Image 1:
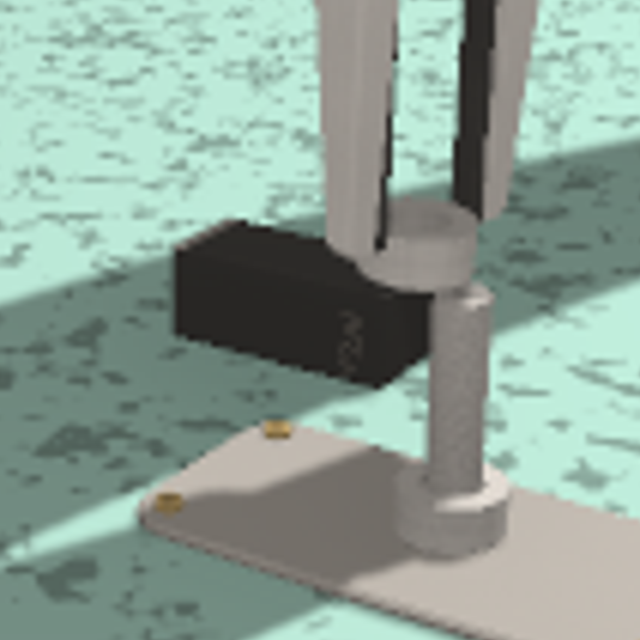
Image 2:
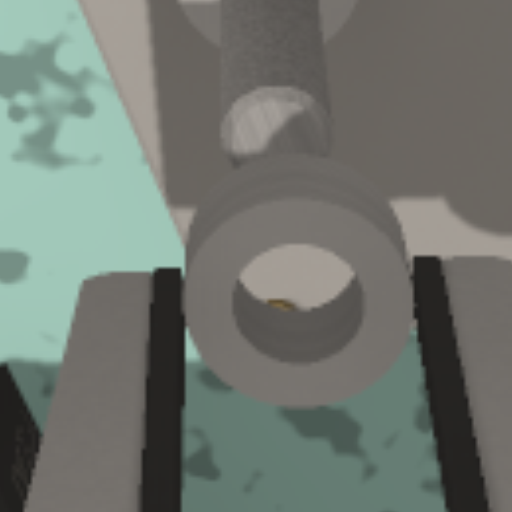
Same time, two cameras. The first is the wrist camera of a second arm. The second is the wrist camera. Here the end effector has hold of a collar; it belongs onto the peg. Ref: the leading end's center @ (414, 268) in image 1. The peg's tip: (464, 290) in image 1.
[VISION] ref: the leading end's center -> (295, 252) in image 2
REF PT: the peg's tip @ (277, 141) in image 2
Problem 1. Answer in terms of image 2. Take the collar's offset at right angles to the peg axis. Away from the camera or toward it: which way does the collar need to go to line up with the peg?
toward
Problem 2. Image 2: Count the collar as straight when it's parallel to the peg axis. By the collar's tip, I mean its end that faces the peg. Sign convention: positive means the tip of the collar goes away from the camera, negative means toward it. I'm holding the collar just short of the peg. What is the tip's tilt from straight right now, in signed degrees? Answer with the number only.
3.5
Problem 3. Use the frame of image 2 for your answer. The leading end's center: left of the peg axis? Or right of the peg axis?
Right
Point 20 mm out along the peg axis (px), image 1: (473, 139)
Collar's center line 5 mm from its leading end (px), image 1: (418, 232)
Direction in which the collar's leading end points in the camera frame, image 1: [-0.12, 0.91, 0.39]
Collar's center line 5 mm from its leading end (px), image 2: (297, 289)
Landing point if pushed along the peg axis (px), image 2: (294, 248)
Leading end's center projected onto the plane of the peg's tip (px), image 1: (414, 272)
